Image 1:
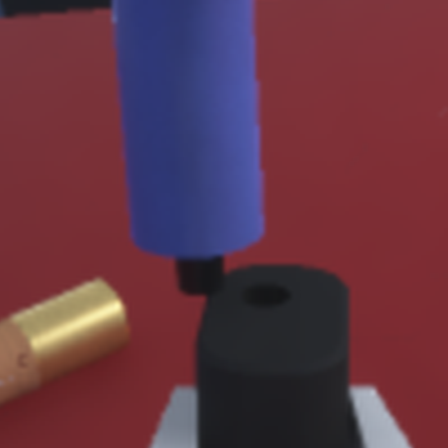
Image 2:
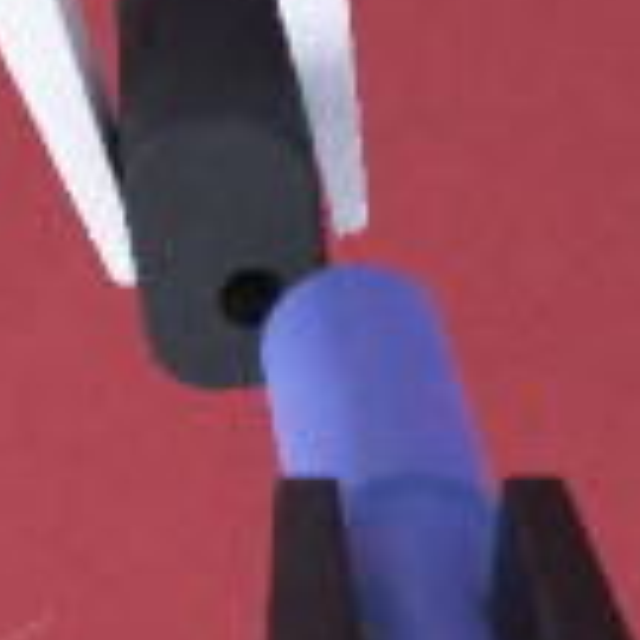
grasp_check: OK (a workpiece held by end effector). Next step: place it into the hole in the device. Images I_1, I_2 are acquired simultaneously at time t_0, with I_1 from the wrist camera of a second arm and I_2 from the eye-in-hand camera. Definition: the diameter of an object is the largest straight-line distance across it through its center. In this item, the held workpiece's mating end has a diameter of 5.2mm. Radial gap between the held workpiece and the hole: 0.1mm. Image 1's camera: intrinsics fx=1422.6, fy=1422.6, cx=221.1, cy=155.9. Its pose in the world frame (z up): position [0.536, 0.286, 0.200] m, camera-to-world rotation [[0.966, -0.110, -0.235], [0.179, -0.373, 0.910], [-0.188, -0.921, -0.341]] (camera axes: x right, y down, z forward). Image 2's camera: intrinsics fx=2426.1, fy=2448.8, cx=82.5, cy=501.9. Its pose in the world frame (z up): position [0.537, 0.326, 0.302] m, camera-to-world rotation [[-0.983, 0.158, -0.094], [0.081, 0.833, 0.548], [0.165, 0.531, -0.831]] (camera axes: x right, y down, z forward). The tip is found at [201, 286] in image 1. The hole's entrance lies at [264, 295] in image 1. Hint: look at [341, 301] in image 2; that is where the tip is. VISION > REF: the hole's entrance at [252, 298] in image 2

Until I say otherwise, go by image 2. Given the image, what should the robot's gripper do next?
Tilt the workpiece's rear end 2 deg to the left, pivoting on its tip. Shift the workpiece 6.9 mm to the left and 1.3 mm nearer to the camera. Then guide it straight in.
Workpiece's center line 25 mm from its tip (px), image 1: [186, 61]
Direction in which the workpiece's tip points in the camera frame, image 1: [0.06, 0.94, 0.33]
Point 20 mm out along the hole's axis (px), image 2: [268, 440]
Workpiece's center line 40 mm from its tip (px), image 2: [419, 615]
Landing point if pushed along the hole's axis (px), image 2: [341, 299]
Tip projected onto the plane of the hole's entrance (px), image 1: [201, 288]
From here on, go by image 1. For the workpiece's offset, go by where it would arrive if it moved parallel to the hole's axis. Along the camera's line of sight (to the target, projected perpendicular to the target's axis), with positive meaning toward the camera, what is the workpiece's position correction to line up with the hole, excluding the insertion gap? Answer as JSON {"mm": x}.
{"mm": 1.9}
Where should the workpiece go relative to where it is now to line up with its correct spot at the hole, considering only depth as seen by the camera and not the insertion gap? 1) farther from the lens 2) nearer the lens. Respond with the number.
2
